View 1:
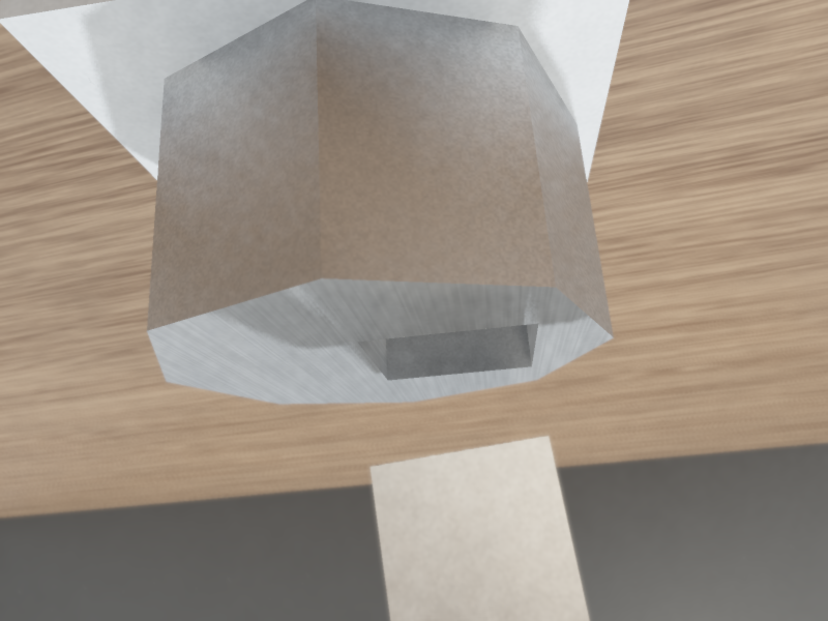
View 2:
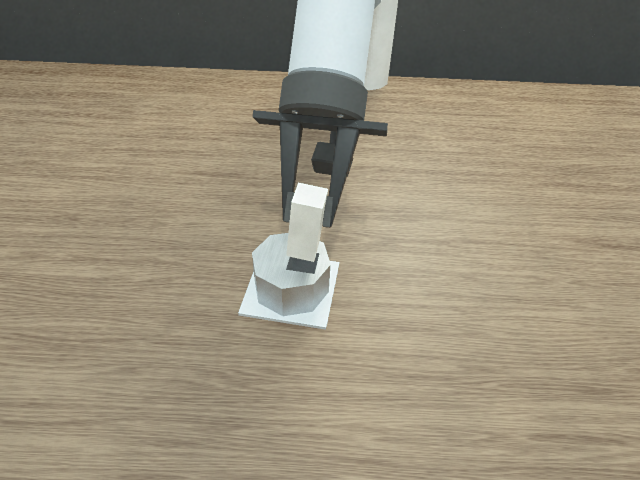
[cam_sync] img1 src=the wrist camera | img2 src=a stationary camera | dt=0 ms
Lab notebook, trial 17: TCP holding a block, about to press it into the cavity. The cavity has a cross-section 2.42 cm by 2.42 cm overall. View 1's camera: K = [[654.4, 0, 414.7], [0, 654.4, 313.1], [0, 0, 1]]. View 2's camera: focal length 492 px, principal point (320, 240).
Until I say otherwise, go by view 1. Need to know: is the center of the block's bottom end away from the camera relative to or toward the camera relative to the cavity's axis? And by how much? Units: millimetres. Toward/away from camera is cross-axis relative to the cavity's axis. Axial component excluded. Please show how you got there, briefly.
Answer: View 1: leading end at (462, 459), cavity at (453, 355)
View 2: leading end at (303, 248), cavity at (303, 261)
Let g be the gap along the axis, d the offset away from view 1's camera, and s the offset to the right in view 1
s ≈ 0.0 mm
In view 1 it looks 14.8 mm out along the axis: 0.97 g + 0.26 d = 14.8
In view 2 it looks 10.2 mm out along the axis: 0.68 g - 0.71 d - 0.18 s = 10.2
Solving: g = 15.2 mm, d = 0.2 mm
Final answer: 0.2 mm away
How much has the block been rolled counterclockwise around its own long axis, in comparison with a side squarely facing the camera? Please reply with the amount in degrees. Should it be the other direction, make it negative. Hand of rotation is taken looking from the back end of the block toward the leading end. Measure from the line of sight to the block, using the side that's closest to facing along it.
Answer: 2
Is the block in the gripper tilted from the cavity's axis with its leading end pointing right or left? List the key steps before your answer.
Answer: Leading end at (462, 459)
10 mm back along its center line: (475, 531)
If it were straight, that would be at (469, 532)
The difference has a component of 6.5 px right
At about 7.26 px/mm, that's 6.5 / 7.26 = 0.9 mm
Its back end leans asin(0.9 / 10) = 5° that way, so its leading end points left
Final answer: Left
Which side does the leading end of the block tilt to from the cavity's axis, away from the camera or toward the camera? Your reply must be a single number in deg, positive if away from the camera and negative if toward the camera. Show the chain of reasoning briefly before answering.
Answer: If it were straight, the block would be seen about 84° from end-on
It's seen about 85° from end-on
Its back end leans 85 - 84 = 1° away from the camera, so its leading end points toward the camera
Final answer: -1
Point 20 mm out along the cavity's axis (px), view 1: (465, 493)
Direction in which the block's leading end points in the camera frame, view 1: [-0.16, -0.94, 0.32]
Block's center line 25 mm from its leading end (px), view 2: (305, 227)
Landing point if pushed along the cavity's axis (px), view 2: (303, 261)
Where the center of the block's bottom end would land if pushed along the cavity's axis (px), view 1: (453, 356)
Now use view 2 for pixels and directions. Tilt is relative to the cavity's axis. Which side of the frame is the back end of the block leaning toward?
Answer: Right
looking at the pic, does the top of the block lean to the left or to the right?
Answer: right
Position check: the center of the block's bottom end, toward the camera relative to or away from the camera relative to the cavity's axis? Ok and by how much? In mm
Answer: 0.3 mm toward
